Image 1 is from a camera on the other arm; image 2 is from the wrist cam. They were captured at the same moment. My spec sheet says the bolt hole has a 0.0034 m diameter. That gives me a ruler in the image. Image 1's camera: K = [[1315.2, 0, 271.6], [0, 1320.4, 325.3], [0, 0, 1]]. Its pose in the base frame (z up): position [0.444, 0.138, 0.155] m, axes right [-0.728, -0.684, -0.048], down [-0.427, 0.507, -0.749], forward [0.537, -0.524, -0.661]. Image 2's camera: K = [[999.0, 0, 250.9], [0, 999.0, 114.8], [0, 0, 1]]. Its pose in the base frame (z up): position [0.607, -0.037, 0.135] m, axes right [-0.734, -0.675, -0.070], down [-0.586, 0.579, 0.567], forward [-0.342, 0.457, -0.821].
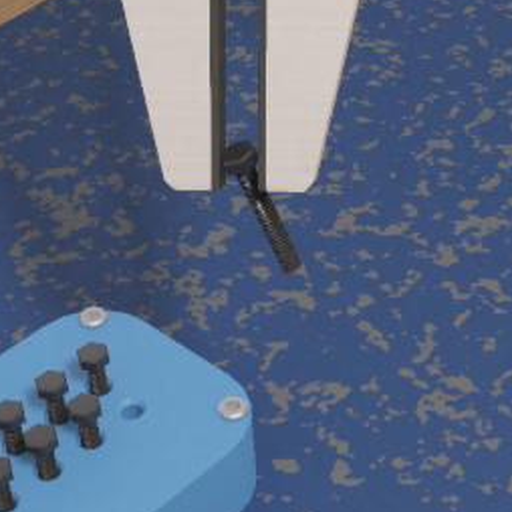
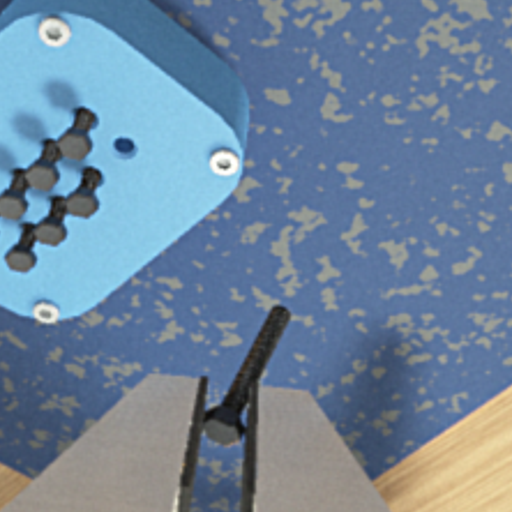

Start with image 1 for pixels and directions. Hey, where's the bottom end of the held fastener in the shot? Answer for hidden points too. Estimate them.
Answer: (292, 266)
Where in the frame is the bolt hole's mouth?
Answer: (131, 408)
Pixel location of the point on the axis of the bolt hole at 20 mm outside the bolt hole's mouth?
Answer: (115, 312)
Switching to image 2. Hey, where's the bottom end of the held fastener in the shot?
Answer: (281, 312)
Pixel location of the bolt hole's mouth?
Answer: (123, 147)
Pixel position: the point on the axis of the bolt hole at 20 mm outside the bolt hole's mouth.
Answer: (98, 231)
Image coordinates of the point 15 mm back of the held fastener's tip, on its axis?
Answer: (237, 397)
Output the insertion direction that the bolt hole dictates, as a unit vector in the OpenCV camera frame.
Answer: [0.07, -0.57, 0.82]
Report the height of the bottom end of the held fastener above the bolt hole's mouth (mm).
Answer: 30.3
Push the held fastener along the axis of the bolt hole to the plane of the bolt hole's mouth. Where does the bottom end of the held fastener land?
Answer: (290, 172)
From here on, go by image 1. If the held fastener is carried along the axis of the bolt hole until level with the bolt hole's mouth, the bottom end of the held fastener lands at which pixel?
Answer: (299, 420)
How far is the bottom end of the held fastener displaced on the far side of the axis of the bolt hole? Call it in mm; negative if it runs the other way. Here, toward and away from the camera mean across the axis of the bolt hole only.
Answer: -6.7
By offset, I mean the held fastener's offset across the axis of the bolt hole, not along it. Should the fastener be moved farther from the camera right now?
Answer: Yes
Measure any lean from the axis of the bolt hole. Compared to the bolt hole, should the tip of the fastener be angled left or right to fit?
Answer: Left.
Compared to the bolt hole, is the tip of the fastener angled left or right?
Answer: Right.
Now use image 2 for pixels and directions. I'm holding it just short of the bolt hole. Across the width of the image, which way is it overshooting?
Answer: To the right.
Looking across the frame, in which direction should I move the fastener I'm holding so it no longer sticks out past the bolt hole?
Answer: To the left.
